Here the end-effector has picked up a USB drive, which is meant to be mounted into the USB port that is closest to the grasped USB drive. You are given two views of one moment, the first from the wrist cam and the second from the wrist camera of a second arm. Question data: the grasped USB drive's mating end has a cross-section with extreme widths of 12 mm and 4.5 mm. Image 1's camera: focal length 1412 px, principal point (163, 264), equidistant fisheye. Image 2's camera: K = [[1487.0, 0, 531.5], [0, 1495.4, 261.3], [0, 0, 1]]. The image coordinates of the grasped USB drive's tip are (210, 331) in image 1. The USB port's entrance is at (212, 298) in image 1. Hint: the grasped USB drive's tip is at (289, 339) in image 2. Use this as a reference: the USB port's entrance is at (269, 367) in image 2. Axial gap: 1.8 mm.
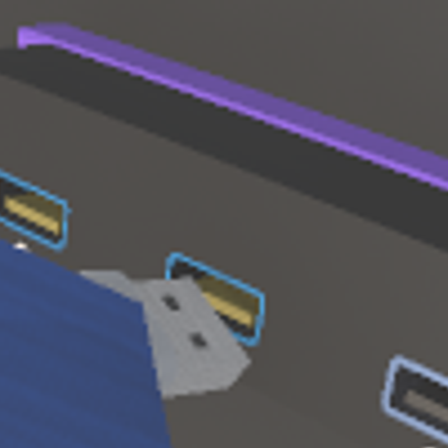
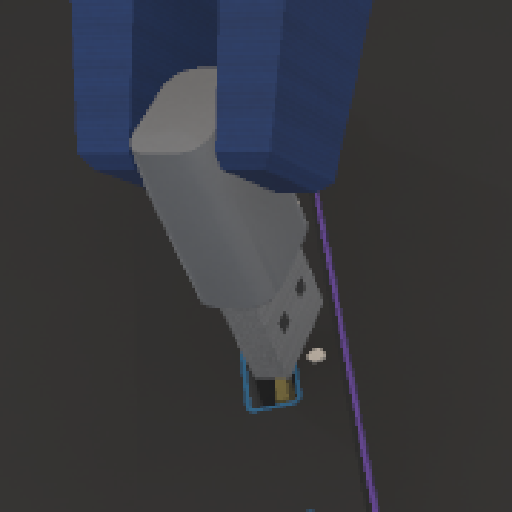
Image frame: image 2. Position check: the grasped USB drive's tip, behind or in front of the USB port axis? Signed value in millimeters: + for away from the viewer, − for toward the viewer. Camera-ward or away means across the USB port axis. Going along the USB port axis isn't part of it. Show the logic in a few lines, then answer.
Image 2: tip at (289, 339), USB port at (269, 367)
Image 1: tip at (210, 331), USB port at (212, 298)
Let g be the gap along the axis, d the offset away from image 2's camera, and s the offset to the right in image 2
s ≈ 3.0 mm
In image 2 it looks 2.4 mm out along the axis: 0.76 g + 0.65 d - 0.01 s = 2.4
In image 1 it looks 1.2 mm out along the axis: 0.68 g - 0.64 d + 0.35 s = 1.2
Solving: g = 1.8 mm, d = 1.7 mm
So: 1.7

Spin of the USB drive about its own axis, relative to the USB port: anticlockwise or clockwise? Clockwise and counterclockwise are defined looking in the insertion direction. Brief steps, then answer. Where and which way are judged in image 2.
Across its tip, its midline runs from (271, 338) to (308, 340)
Matched to the USB port, that would run from (270, 345) to (309, 333)
So it's rolled about 26° clockwise
So: Clockwise

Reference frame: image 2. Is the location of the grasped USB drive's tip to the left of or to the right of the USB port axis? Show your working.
Tip at (289, 339), USB port at (269, 367)
Gap along the axis ≈ 1.8 mm
Pushed straight in, it lands at (293, 351)
Its miss has a component of 26.6 px to the right
Scale that way ≈ 8.99 px/mm
Offset = 26.6 / 8.99 = 3.0 mm
So: Right

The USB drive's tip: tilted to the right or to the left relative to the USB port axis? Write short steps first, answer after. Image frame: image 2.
Tip at (289, 339)
30 mm back along its center line: (197, 133)
If it were straight, that would be at (231, 115)
The difference has a component of 37.7 px to the left
At about 10.19 px/mm, that's 37.7 / 10.19 = 3.7 mm
Its tail end leans asin(3.7 / 30) = 7° that way, so its tip points to the right
So: Right
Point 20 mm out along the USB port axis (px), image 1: (77, 337)
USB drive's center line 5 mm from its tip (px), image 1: (178, 335)
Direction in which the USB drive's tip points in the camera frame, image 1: [0.70, -0.04, 0.72]
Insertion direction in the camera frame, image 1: [0.68, -0.17, 0.71]
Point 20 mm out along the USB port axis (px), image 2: (230, 225)
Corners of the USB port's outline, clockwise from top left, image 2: (243, 336), (287, 327), (297, 400), (250, 410)
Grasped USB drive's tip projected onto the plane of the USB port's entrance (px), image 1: (221, 328)
